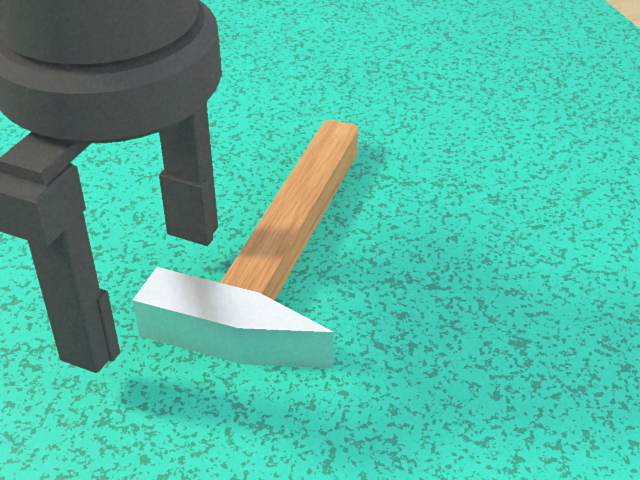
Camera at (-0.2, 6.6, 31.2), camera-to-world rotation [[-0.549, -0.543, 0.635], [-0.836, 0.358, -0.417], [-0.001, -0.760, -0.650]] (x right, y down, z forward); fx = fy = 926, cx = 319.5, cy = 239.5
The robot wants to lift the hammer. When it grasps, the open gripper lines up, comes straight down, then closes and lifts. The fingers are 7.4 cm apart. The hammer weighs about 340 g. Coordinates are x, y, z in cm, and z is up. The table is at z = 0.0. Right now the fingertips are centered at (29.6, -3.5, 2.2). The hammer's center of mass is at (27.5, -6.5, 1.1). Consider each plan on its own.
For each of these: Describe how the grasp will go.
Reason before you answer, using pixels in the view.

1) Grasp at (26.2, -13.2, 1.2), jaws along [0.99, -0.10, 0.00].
Open fingertips: (326, 226) and (402, 318)
Their height above the table: 1.2 cm
Way in: a finger hits the hammer at (302, 218).
Answer: A finger hits the hammer on the way in.

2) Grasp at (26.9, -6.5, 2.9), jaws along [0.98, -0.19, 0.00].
Open fingertips: (206, 237) and (258, 344)
Their height above the table: 2.9 cm
Way in: clear.
Between the pads: nothing. They close 0.6 cm short of it.
Answer: The fingers miss it, and close on air.
